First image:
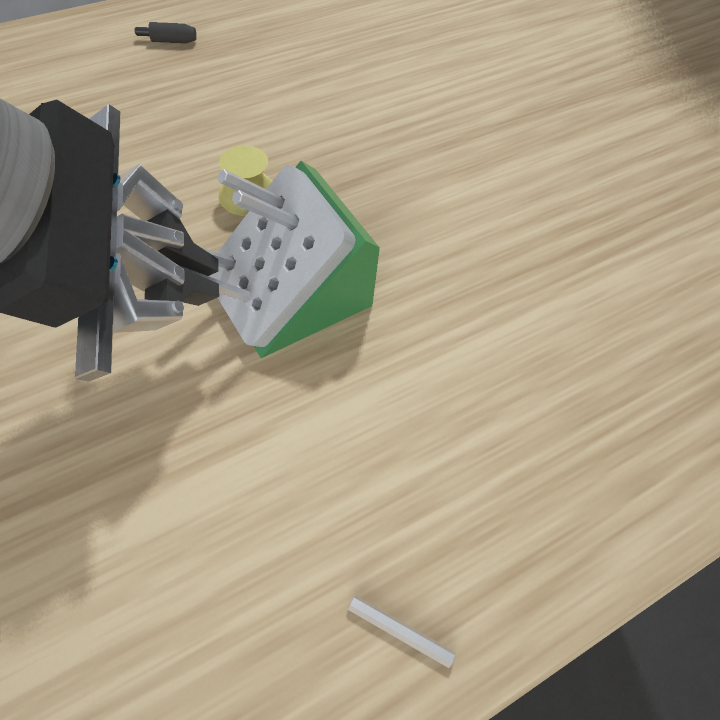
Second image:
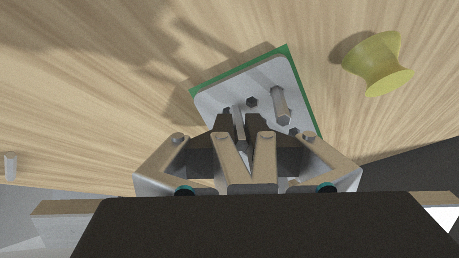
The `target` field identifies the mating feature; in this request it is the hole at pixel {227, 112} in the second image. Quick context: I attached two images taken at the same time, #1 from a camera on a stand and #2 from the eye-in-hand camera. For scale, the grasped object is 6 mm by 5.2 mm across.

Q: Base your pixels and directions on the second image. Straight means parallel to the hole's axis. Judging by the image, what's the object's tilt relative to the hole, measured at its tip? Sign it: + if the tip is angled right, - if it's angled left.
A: -7°

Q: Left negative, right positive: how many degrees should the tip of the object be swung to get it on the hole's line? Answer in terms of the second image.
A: 7°

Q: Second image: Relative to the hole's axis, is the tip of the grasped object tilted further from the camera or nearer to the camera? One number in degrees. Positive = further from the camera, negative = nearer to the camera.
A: 5

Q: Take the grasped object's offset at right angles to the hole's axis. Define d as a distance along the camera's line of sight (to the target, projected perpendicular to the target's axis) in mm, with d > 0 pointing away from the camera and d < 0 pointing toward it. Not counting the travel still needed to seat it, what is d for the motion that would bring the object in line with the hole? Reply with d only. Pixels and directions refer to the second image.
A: 3.5

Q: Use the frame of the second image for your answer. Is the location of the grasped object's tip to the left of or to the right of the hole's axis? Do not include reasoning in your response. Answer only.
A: right

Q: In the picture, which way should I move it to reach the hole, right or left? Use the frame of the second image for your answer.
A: left
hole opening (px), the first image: [255, 303]
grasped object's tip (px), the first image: [247, 296]
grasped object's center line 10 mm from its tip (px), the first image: [230, 290]
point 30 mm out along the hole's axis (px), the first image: [207, 291]
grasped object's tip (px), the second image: [234, 109]
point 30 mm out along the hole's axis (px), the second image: [221, 139]
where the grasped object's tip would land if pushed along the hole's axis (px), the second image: [235, 108]
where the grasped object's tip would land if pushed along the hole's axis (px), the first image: [250, 297]
